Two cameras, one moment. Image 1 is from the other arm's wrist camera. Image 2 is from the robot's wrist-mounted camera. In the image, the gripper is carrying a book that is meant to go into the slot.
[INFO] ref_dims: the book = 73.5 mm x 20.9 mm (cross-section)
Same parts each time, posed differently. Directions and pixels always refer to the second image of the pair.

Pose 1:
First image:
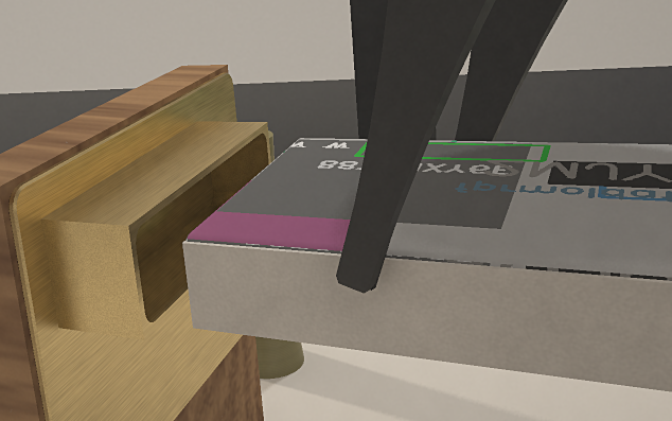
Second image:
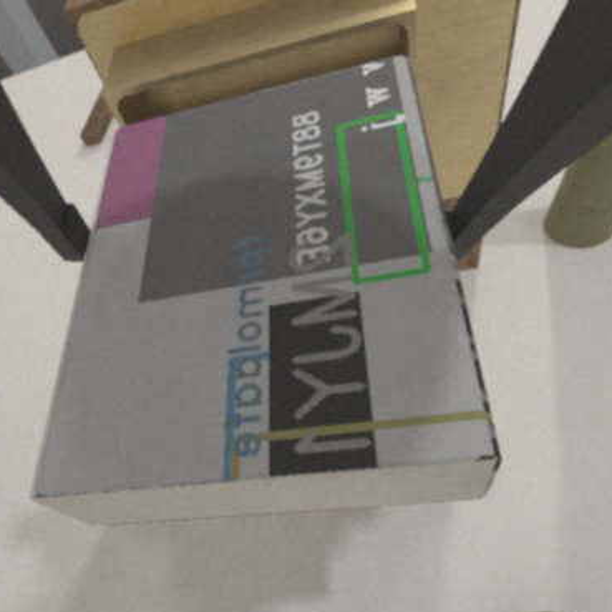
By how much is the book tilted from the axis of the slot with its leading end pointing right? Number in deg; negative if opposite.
0
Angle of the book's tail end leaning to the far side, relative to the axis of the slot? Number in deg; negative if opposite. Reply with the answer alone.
0
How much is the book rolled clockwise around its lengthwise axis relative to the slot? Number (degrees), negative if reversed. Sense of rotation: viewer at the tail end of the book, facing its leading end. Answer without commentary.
0
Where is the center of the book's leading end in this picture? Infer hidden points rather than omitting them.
x=262, y=132
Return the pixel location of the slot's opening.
x=262, y=105
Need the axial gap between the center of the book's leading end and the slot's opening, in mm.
10.6 mm

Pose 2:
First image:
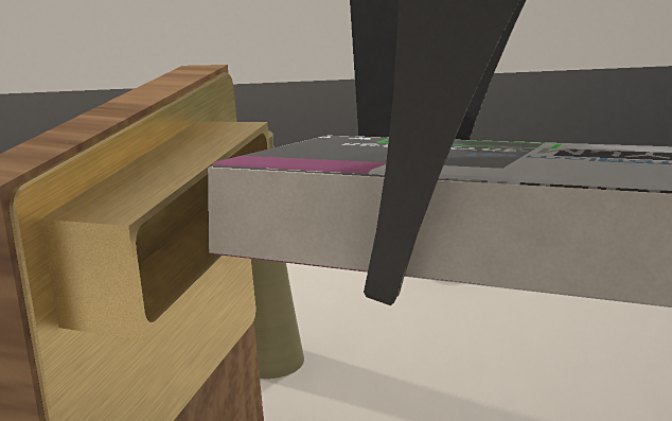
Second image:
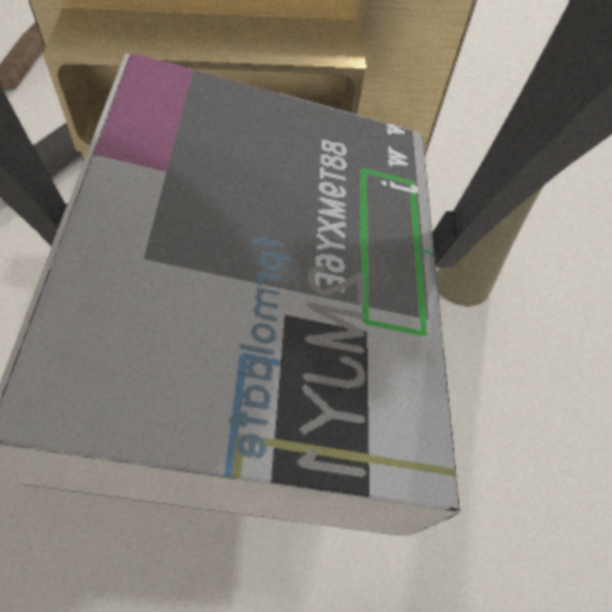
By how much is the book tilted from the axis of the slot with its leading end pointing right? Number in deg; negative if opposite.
3
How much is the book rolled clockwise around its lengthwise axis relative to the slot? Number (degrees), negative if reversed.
11
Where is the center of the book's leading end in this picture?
x=274, y=133
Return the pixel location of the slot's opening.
x=209, y=112
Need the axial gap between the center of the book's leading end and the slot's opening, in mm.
10.2 mm
